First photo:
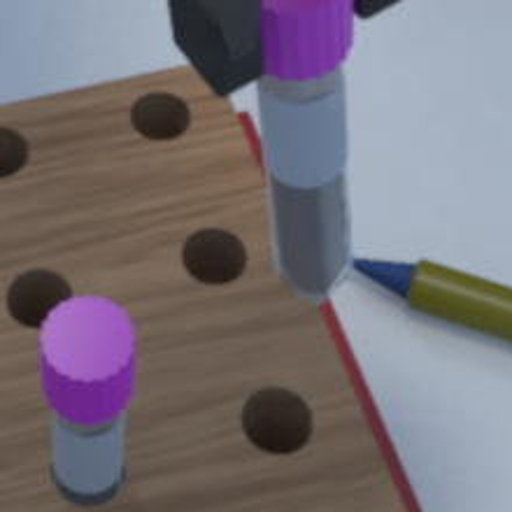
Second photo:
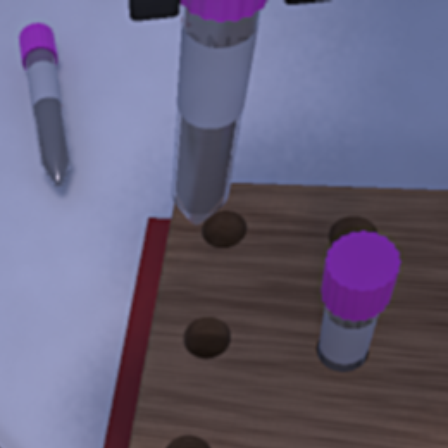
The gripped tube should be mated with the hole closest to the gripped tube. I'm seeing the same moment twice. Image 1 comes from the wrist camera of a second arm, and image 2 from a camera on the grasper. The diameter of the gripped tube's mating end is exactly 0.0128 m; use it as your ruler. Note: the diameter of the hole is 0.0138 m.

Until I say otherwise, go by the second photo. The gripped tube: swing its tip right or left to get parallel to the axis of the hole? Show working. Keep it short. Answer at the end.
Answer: Tip at (196, 218)
50 mm back along its center line: (214, 66)
If it were straight, that would be at (180, 60)
The difference has a component of 33.3 px right
At about 5.62 px/mm, that's 33.3 / 5.62 = 5.9 mm
Its tail end leans asin(5.9 / 50) = 7° that way, so its tip points left
So: Right
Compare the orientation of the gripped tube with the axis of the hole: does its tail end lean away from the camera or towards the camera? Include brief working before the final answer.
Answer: Tip at (196, 218)
50 mm back along its center line: (214, 66)
If it were straight, that would be at (180, 60)
The difference has a component of 10.2 px towards the camera
At about 4.15 px/mm, that's 10.2 / 4.15 = 2.5 mm
Its tail end leans asin(2.5 / 50) = 3° that way, so its tip points away from the camera
So: Towards
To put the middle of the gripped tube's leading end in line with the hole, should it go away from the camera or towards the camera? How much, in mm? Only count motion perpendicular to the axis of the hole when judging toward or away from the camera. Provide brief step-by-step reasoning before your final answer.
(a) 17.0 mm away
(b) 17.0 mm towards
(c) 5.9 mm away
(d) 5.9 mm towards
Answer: The second photo: tip at (196, 218), hole at (207, 337)
The first photo: tip at (316, 296), hole at (277, 420)
Let g be the gap along the axis, d the offset away from the second photo's camera, and s the offset to the right in the second photo
s ≈ 0.4 mm
In the second photo it looks 28.4 mm out along the axis: 0.45 g + 0.89 d = 28.4
In the first photo it looks 20.5 mm out along the axis: 0.48 g - 0.66 d - 0.57 s = 20.5
Solving: g = 51.4 mm, d = 5.9 mm
So: d
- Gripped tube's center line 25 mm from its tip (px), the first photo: (309, 211)
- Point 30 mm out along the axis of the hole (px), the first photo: (289, 335)
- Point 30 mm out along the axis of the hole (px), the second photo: (201, 285)
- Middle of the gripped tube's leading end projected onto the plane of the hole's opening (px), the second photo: (206, 319)
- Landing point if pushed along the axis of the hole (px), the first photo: (292, 447)
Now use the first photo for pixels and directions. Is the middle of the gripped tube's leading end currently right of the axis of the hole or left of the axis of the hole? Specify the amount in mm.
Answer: 3.6 mm right
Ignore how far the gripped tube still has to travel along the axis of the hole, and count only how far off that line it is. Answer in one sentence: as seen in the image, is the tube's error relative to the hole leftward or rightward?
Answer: Its error is rightward.
